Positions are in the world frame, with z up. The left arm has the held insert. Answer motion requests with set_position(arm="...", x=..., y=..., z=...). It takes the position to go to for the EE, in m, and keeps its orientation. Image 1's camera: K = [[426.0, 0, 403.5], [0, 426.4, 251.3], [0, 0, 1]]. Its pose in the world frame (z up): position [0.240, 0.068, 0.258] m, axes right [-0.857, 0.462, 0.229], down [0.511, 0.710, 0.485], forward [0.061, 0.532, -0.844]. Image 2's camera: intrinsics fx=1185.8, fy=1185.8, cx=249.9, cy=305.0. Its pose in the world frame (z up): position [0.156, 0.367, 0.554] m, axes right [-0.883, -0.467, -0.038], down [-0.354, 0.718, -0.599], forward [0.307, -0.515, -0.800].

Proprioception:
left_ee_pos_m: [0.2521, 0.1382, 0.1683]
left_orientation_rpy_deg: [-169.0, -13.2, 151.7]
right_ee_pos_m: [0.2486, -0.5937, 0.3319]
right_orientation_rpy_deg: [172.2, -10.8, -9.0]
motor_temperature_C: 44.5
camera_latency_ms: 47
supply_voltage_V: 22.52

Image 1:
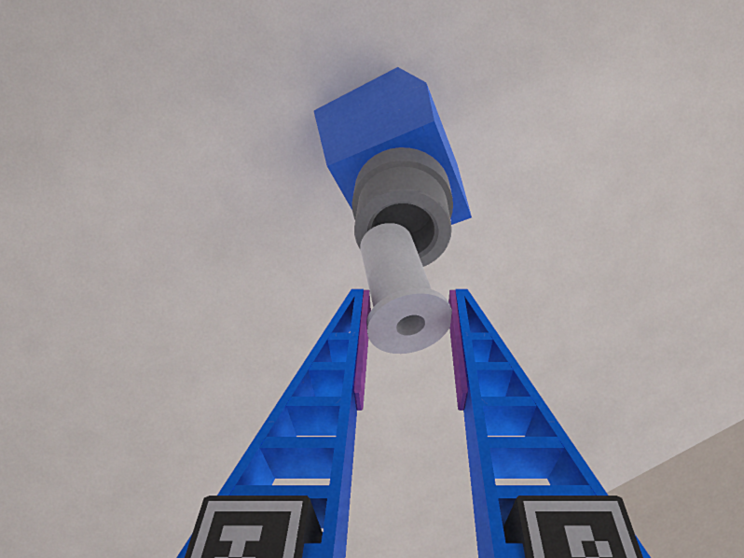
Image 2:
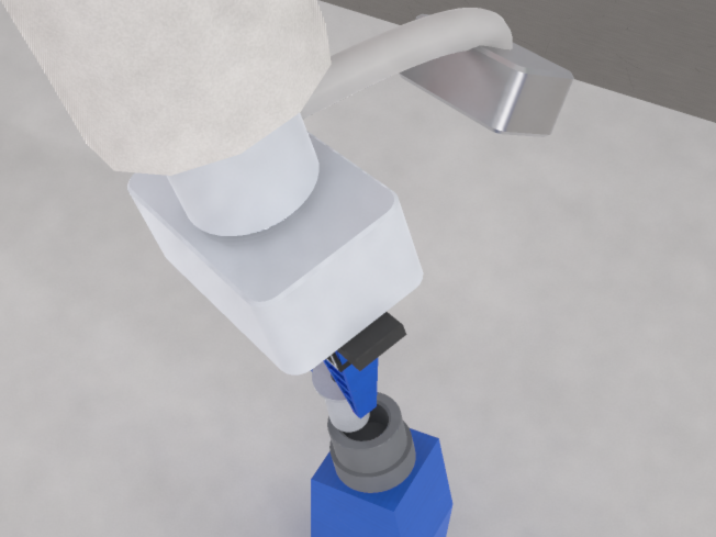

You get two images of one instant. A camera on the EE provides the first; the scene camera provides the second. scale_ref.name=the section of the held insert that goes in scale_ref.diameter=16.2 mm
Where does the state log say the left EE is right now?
[0.2521, 0.1382, 0.1683]

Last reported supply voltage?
22.52 V

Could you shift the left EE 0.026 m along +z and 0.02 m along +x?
set_position(arm="left", x=0.2721, y=0.1382, z=0.1943)
